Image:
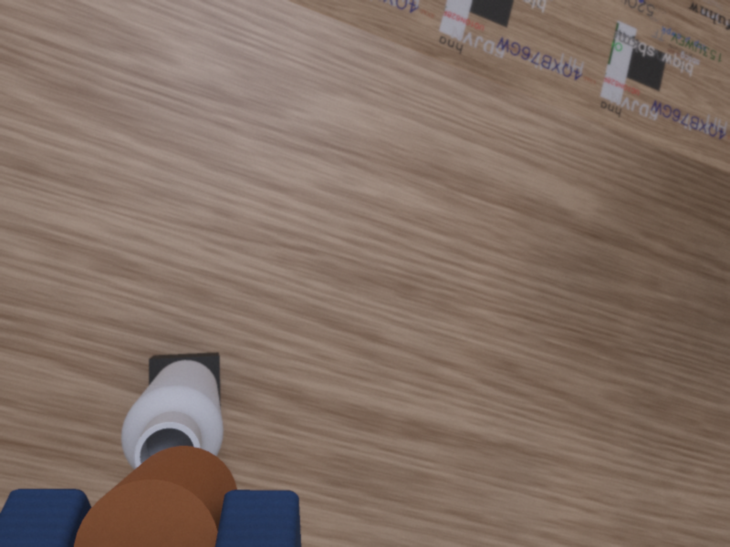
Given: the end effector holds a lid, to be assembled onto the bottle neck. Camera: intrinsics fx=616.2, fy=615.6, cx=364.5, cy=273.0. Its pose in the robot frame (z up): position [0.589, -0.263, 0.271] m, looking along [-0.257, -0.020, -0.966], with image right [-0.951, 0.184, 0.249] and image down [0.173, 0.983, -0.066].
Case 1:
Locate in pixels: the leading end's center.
(182, 502)
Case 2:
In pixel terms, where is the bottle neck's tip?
(167, 454)
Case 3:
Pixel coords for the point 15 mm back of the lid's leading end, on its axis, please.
(160, 532)
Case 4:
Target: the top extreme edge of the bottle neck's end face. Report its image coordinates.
(168, 422)
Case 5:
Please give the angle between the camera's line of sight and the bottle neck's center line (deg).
12 degrees
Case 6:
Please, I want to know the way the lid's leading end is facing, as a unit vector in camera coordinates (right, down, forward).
[-0.09, 0.08, 0.99]
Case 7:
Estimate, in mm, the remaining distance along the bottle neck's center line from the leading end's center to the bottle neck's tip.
Hard to tell when looking along the axis: probably 18 to 33 mm. A side view would help.
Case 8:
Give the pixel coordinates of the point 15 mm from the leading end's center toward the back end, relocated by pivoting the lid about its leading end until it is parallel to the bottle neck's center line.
(178, 533)
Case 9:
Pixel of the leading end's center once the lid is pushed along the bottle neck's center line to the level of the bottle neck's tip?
(187, 462)
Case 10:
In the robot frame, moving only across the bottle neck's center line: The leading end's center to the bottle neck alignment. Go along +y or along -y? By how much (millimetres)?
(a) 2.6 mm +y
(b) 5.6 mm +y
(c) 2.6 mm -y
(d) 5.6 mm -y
c
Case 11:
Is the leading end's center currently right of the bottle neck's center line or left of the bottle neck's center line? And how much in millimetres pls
right, 4.0 mm
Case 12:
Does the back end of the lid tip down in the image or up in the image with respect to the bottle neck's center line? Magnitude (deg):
up, 1 degree
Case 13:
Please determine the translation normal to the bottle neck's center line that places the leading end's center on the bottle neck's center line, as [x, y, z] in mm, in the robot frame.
[3.5, -2.6, 0.0]
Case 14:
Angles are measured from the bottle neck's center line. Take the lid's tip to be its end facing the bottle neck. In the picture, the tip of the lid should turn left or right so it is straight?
left
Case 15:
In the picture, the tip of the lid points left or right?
right
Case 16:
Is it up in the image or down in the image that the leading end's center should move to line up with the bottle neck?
up
